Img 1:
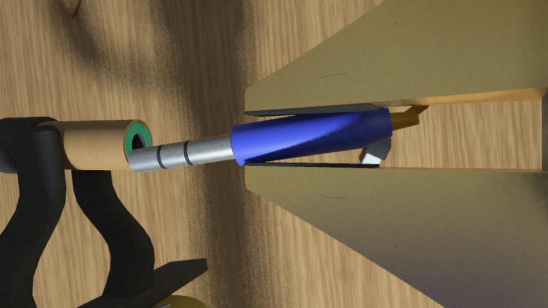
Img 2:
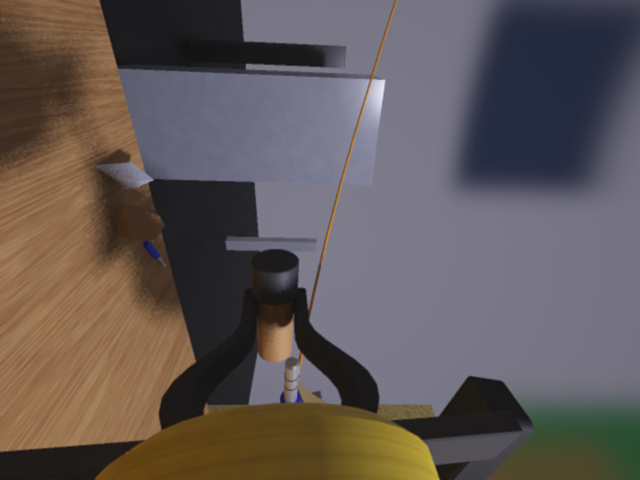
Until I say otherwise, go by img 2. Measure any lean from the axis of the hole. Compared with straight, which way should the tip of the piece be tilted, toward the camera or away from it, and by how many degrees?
Away from the camera, 8°

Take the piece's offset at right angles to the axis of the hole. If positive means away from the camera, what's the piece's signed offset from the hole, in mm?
-4.5 mm

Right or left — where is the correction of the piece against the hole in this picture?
Left
